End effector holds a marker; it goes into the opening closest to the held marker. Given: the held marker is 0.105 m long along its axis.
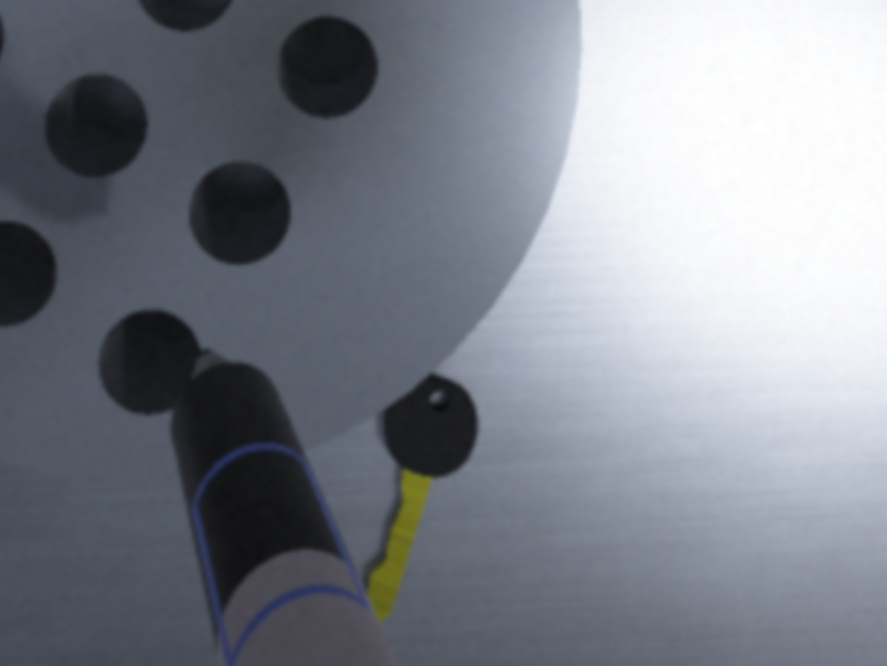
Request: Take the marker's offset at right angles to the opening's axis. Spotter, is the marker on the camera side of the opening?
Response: No
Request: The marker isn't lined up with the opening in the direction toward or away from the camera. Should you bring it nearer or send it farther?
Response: Nearer
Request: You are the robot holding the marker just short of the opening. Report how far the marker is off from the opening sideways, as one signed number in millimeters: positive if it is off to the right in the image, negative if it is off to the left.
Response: -0.9 mm
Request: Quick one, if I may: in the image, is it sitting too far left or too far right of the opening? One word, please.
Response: left
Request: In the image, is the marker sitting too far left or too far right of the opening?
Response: Left
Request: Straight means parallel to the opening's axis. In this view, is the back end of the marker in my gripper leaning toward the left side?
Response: No
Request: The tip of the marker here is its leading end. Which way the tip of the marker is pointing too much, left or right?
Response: It points too much to the left.
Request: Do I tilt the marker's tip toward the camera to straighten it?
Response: Yes.
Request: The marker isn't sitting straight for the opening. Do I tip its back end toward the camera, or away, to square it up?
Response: Away
